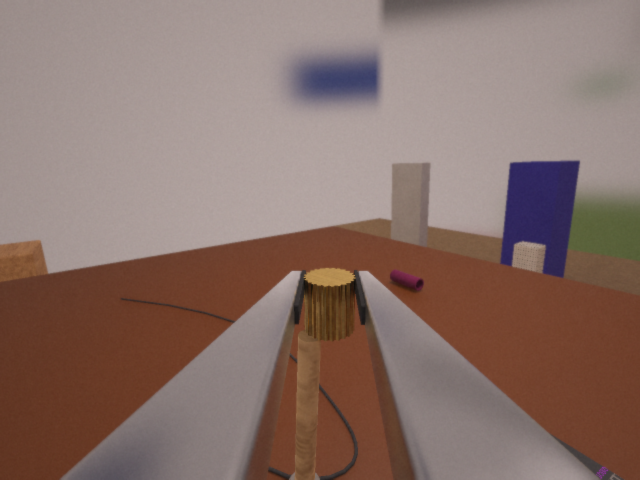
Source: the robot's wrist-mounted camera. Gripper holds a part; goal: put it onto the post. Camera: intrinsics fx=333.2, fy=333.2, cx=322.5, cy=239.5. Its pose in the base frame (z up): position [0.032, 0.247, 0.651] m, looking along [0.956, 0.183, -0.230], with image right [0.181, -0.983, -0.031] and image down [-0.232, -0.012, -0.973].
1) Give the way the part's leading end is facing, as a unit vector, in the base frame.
[0.02, 0.03, -1.00]
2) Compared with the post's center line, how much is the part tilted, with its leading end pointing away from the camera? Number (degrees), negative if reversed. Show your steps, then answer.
If it were straight, the part would be seen about 59° from end-on
It's seen about 60° from end-on
Its back end leans 60 - 59 = 1° away from the camera, so its leading end points toward the camera
Final answer: -1
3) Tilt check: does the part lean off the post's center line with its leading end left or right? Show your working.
Leading end at [329, 328]
10 mm back along its center line: [329, 302]
If it were straight, that would be at [330, 303]
The difference has a component of 1.4 px left
At about 2.81 px/mm, that's 1.4 / 2.81 = 0.5 mm
Its back end leans asin(0.5 / 10) = 3° that way, so its leading end points right
Final answer: Right
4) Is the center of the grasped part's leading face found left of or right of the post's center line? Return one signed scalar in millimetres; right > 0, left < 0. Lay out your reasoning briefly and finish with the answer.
Leading end at [329, 328], post at [309, 335]
Gap along the axis ≈ 0.9 mm
Pushed straight on, it lands at [329, 330]
Its miss has a component of 19.4 px right
Scale that way ≈ 2.78 px/mm
Offset = 19.4 / 2.78 = 7.0 mm
Final answer: 7.0
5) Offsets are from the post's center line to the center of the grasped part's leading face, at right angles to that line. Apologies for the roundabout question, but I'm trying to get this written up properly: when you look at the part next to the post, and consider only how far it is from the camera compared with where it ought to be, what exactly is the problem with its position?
It's too far from the camera
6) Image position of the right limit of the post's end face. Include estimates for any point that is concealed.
[321, 335]
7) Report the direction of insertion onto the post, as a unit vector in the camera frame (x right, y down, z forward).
[-0.04, 0.96, 0.29]
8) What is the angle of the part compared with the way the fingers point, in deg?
90 degrees
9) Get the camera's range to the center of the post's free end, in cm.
12.3 cm
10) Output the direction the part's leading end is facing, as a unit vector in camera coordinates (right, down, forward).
[0.01, 0.97, 0.25]
